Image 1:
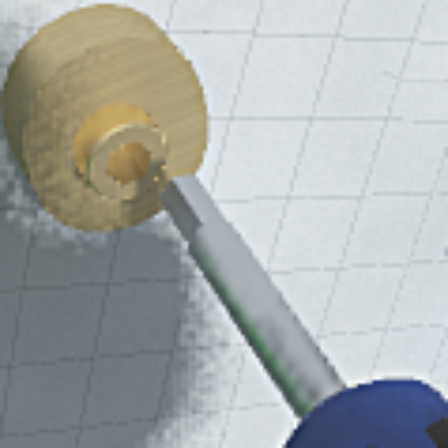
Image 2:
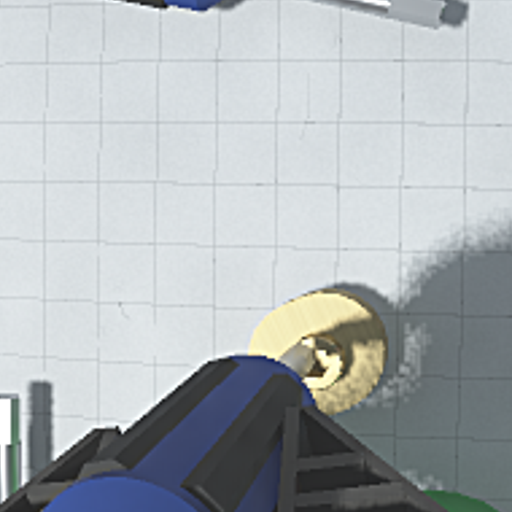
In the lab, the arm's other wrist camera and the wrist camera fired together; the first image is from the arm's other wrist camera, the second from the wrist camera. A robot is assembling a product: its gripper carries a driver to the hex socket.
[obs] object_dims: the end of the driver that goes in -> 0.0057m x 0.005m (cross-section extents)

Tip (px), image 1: (180, 192)
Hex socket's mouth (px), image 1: (128, 163)
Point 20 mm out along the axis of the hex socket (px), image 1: (195, 257)
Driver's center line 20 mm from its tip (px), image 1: (249, 295)
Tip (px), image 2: (300, 356)
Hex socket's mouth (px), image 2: (314, 363)
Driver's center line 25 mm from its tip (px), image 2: (276, 387)
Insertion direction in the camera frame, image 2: [0.13, -0.03, 0.99]
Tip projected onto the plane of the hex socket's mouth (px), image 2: (308, 348)
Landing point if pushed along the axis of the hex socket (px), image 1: (151, 153)
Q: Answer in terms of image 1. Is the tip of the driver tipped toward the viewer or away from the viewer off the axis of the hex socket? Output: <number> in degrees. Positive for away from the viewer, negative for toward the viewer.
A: 1
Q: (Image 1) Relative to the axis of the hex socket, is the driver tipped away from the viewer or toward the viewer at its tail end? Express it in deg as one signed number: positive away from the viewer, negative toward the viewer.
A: -1
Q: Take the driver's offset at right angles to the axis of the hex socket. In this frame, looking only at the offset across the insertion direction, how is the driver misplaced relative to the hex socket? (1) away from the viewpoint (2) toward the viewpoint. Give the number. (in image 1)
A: 1
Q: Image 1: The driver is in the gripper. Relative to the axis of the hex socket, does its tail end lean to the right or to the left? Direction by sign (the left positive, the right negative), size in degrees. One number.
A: 2
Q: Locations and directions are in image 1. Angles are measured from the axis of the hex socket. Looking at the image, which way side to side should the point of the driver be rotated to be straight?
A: Left
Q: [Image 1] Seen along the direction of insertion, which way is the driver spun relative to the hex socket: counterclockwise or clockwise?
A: It's spun clockwise.
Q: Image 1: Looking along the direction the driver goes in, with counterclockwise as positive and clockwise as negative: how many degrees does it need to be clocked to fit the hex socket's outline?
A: 17°
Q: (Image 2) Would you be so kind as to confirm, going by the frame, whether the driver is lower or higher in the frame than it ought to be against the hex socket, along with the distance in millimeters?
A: Higher, 2.8 mm
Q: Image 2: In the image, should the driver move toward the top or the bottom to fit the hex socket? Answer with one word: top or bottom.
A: bottom
